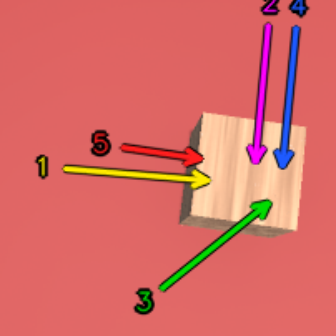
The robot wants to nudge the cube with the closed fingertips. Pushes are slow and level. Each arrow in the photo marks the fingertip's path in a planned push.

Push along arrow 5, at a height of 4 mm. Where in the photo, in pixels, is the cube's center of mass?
[239, 178]

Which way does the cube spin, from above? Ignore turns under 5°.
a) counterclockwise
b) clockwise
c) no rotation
b
